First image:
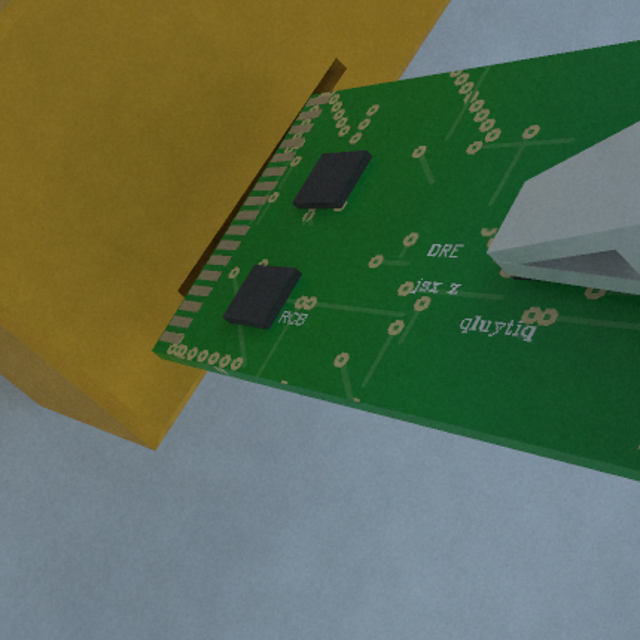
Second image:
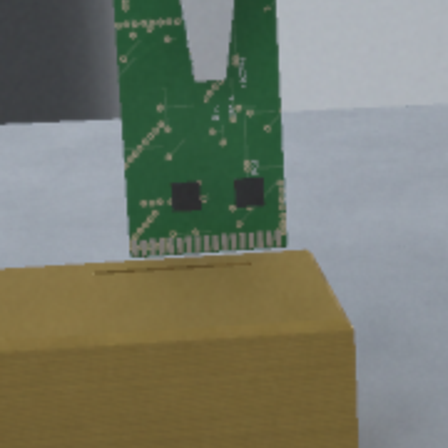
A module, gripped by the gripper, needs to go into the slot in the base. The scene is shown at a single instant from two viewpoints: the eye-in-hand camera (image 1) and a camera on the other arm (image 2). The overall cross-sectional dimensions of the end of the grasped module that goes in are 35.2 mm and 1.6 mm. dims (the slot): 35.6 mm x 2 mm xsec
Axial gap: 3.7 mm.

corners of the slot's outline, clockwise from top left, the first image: (336, 57), (346, 68), (189, 301), (177, 291)
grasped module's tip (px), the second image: (208, 252)
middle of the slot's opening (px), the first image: (265, 175)
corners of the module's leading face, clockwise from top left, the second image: (130, 256), (286, 245), (287, 247), (130, 258)
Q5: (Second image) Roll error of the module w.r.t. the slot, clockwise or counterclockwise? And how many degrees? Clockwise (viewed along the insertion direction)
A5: 2 degrees counterclockwise
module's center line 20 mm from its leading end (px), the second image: (203, 163)
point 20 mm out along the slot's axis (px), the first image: (388, 161)
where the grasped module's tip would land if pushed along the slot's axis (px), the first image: (219, 223)
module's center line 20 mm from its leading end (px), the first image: (368, 224)
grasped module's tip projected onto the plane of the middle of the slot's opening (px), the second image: (209, 268)
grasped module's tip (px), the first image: (237, 222)
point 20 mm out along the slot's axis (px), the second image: (166, 181)
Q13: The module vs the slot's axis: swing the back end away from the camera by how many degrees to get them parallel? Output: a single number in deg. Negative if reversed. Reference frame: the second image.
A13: -2
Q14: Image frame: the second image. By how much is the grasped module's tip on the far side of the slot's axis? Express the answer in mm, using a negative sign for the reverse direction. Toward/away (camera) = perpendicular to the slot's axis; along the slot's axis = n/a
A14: -1.3
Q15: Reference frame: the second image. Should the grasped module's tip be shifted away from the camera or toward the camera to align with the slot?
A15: away
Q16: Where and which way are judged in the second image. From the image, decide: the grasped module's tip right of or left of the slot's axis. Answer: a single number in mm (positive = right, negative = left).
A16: 8.4
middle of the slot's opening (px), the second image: (172, 268)
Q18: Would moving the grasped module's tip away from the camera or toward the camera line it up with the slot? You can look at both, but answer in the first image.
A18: away
